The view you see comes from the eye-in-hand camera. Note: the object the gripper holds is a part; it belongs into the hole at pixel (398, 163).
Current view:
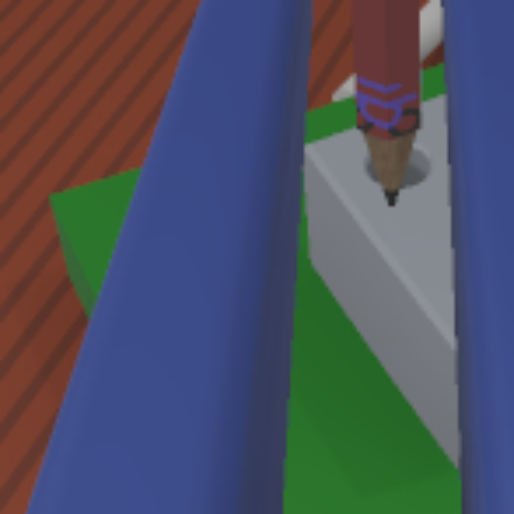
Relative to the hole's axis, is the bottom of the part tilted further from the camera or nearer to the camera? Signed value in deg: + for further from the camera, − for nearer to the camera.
-1.1

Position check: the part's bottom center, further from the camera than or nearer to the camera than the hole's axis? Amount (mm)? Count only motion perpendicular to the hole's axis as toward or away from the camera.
29.7 mm nearer

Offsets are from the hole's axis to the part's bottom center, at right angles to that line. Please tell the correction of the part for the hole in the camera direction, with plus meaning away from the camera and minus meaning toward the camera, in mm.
+29.7 mm
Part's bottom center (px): [391, 204]
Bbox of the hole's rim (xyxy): [367, 142, 430, 185]
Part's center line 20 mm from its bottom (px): [388, 106]
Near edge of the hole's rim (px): [399, 185]
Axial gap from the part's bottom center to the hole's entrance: 20.0 mm
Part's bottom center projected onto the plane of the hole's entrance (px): [393, 287]
